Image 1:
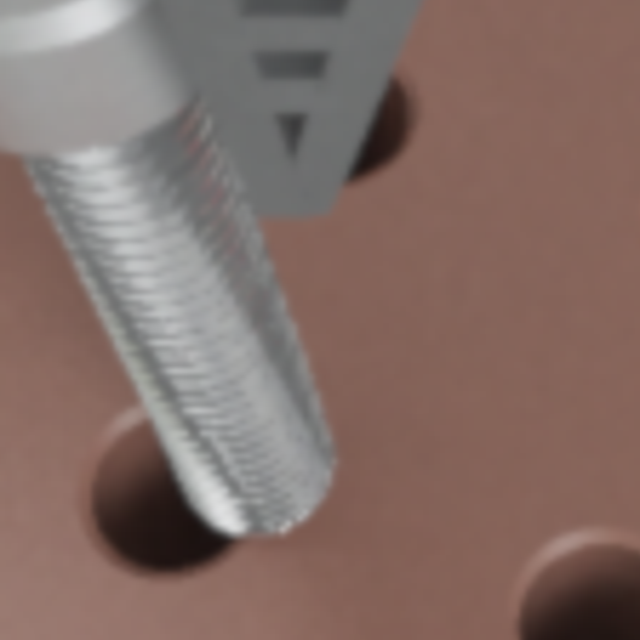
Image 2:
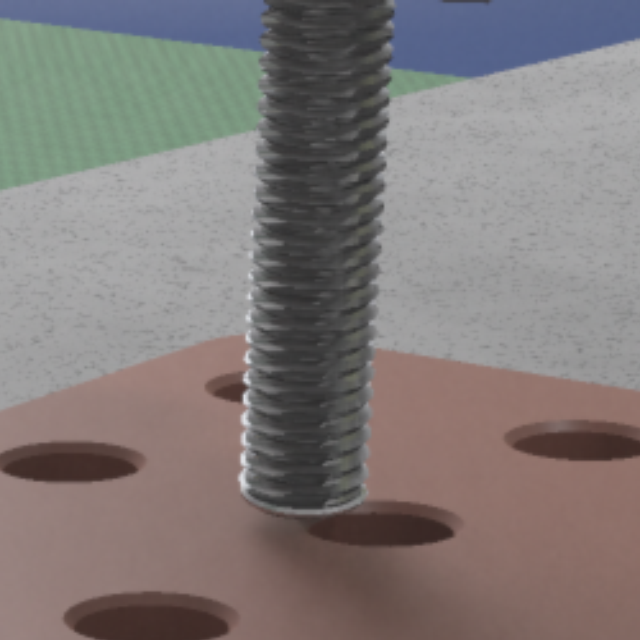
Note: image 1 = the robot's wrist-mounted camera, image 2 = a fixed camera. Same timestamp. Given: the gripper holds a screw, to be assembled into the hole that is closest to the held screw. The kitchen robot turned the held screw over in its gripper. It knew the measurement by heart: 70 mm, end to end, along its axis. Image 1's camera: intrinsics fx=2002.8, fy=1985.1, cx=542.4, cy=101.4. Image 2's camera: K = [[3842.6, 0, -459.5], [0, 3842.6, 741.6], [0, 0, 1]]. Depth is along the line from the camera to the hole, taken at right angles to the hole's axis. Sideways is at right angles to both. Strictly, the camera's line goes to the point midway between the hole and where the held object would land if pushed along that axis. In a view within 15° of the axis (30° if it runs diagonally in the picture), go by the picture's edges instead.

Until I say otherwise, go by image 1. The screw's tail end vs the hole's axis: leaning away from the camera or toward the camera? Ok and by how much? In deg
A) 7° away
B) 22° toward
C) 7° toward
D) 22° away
A
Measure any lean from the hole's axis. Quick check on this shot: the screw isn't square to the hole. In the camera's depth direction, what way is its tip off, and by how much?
Toward the camera, 7°
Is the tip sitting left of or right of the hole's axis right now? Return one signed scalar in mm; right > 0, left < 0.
6.8
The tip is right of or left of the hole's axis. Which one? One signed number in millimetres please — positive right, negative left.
6.8
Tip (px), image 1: (261, 468)
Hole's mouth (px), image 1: (173, 486)
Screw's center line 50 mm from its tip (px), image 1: (117, 116)
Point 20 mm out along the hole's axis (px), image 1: (127, 401)
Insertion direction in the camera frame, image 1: [0.00, 0.47, 0.88]
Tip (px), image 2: (302, 496)
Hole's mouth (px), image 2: (381, 523)
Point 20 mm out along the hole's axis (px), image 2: (388, 313)
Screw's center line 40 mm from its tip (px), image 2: (324, 82)
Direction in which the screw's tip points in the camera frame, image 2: [0.04, 0.89, 0.45]
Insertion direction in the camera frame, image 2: [0.04, 0.94, 0.34]
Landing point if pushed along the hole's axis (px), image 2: (302, 518)
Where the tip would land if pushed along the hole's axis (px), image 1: (265, 477)
